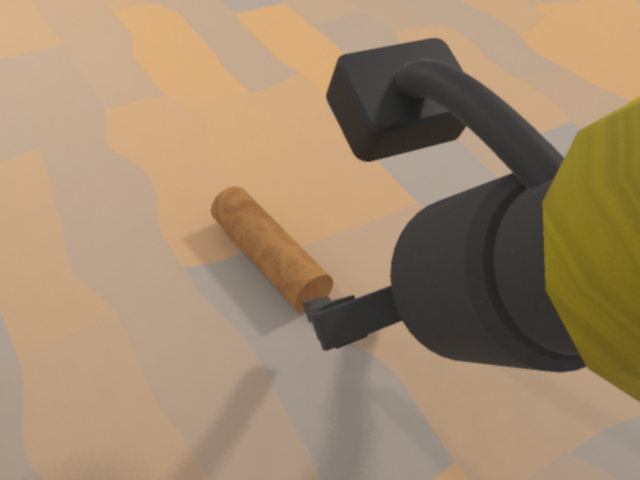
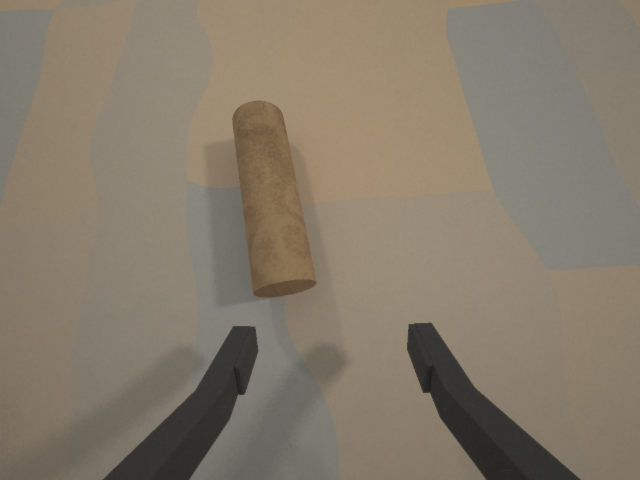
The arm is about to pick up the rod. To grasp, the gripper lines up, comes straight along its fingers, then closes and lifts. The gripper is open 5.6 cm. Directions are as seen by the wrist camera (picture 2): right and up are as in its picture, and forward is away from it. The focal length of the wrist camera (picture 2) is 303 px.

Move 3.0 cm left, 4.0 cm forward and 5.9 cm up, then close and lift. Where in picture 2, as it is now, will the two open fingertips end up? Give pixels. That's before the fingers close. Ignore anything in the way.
[214, 197] and [324, 194]

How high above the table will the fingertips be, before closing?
1.5 cm

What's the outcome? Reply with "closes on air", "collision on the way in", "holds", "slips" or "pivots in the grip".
holds

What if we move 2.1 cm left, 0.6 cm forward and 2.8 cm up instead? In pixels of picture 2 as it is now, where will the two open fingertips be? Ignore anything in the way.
[208, 263] and [350, 259]

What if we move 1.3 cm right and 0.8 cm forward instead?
[293, 332] and [433, 329]
